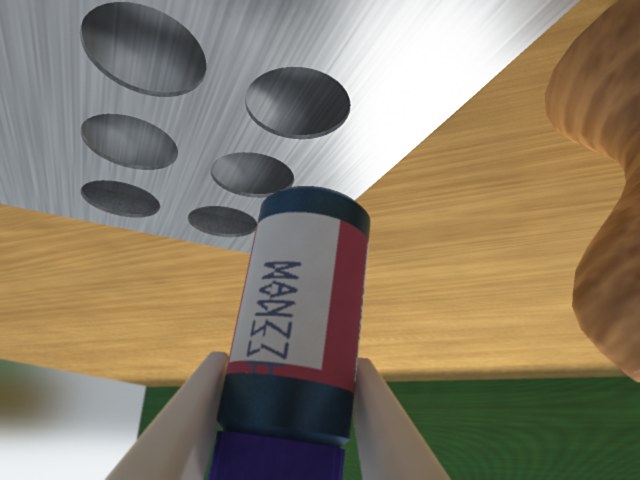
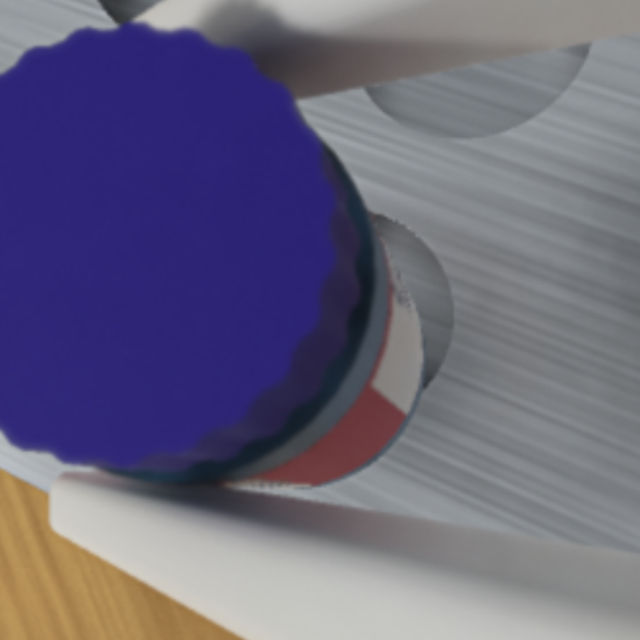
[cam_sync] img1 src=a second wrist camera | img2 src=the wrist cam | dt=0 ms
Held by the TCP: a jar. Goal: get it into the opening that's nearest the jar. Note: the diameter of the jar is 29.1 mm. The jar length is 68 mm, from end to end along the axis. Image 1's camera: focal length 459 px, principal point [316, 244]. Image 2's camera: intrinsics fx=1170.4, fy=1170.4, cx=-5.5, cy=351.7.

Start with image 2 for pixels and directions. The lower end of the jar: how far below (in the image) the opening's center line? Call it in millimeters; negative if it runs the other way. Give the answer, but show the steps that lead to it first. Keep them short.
Leading end at [292, 361], opening at [335, 316]
Gap along the axis ≈ 34.5 mm
Pushed straight in, it lands at [333, 362]
Its miss has a component of 45.8 px down in the image
Scale that way ≈ 7.08 px/mm
Offset = 45.8 / 7.08 = 6.5 mm
Answer: 6.5
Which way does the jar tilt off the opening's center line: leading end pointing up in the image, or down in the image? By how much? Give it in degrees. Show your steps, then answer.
Leading end at [292, 361]
50 mm back along its center line: [180, 289]
If it were straight, that would be at [179, 357]
The difference has a component of 68.4 px up in the image
At about 13.29 px/mm, that's 68.4 / 13.29 = 5.1 mm
Its tail end leans asin(5.1 / 50) = 6° that way, so its leading end points down in the image
Answer: down, 6°
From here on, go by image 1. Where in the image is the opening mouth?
[297, 106]
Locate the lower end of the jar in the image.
[316, 211]
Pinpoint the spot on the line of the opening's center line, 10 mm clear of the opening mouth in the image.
[296, 134]
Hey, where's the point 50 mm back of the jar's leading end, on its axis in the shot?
[286, 409]
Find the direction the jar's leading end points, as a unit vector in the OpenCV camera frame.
[0.13, -0.90, 0.41]
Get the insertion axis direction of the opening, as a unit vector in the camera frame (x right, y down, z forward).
[0.03, -0.91, 0.41]
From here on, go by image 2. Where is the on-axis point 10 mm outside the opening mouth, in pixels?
[325, 313]
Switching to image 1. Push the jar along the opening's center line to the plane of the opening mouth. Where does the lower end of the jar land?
[319, 108]
